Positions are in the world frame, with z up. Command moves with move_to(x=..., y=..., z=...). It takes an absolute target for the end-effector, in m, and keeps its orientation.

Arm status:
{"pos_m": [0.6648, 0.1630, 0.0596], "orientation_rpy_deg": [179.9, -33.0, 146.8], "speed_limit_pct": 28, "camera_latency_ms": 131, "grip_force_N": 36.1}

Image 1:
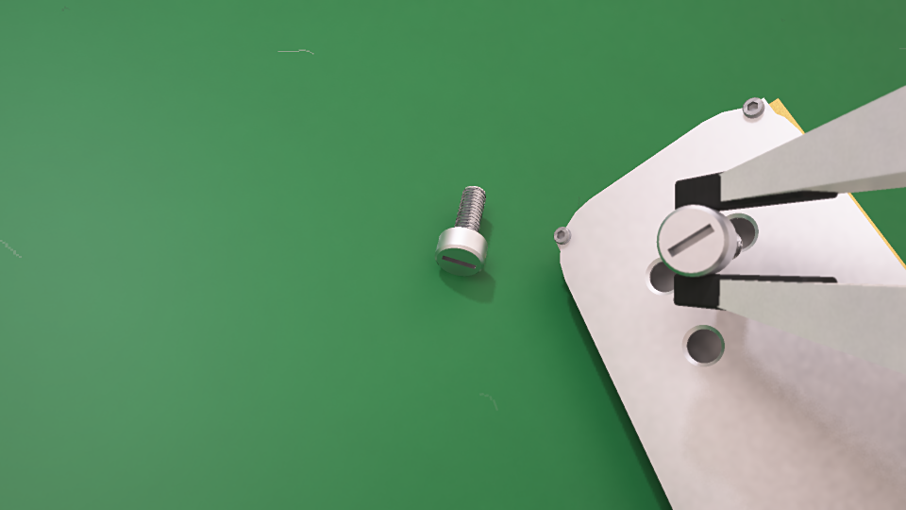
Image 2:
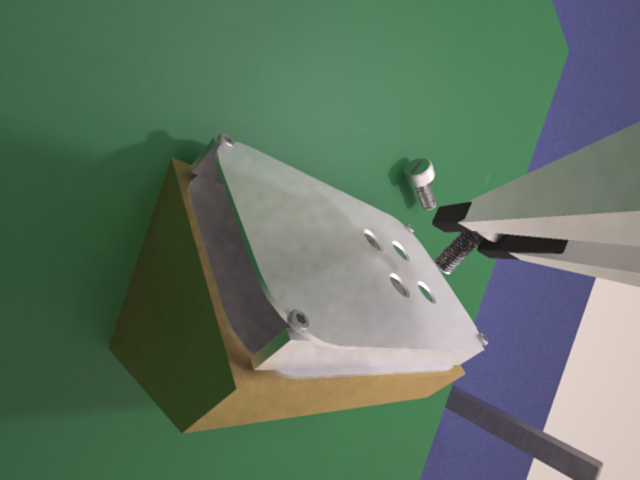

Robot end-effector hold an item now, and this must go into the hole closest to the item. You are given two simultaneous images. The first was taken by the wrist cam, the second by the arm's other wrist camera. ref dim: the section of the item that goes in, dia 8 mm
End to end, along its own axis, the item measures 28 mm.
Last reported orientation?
[179.9, -33.0, 146.8]
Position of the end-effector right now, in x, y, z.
[0.6648, 0.1630, 0.0596]
